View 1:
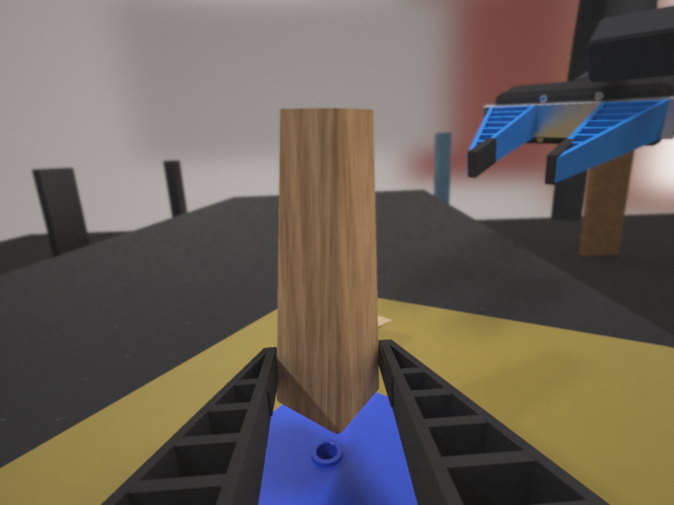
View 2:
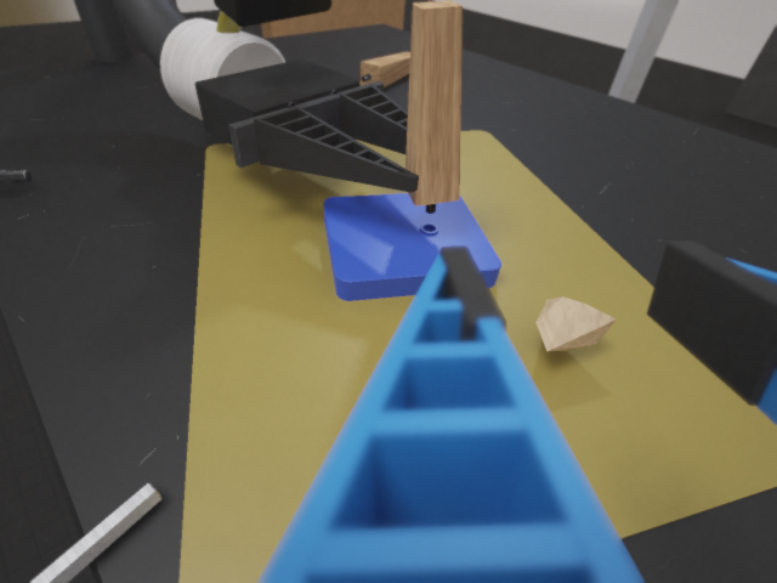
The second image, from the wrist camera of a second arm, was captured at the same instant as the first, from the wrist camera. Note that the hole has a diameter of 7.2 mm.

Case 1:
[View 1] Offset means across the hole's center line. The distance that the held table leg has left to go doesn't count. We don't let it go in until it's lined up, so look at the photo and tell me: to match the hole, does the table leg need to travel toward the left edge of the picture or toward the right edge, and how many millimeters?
Toward the left edge, 1 mm
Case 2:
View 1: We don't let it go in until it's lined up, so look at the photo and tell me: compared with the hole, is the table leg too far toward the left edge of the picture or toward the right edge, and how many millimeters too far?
Toward the right edge, 1 mm
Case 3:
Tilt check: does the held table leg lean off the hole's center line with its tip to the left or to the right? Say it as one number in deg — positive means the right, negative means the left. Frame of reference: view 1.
-2
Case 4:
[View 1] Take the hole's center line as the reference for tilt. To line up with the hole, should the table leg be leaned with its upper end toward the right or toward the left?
Its upper end should be leaned toward the left.
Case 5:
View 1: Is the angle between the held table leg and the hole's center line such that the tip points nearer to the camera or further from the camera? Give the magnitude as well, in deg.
6° further
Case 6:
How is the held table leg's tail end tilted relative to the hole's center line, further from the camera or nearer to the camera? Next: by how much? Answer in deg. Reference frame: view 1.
6° nearer
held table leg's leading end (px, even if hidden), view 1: x=329, y=420
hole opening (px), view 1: x=326, y=450
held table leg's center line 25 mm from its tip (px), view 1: x=328, y=358
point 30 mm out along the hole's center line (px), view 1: x=322, y=373
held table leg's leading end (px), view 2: x=430, y=211
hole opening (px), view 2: x=429, y=227
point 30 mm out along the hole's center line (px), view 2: x=436, y=181
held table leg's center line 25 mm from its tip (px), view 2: x=431, y=169
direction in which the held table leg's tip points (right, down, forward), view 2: [0.04, 0.75, 0.66]
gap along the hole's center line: 12 mm
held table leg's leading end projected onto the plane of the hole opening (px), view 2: x=428, y=228
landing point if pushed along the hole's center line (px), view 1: x=330, y=450
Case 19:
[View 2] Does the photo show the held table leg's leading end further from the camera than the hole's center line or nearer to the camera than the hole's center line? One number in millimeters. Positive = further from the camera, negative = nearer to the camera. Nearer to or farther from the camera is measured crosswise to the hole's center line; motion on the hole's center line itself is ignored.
-1
